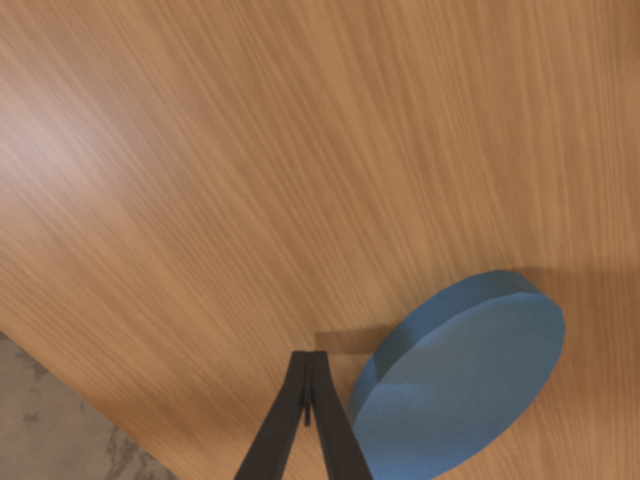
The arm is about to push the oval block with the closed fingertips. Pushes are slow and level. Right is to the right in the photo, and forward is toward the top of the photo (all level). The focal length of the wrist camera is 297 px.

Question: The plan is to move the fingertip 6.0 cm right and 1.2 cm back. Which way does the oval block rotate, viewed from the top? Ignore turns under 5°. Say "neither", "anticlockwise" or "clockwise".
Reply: clockwise

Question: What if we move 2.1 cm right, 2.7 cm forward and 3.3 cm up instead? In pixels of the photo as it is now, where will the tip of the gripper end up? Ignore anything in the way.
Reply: (375, 383)
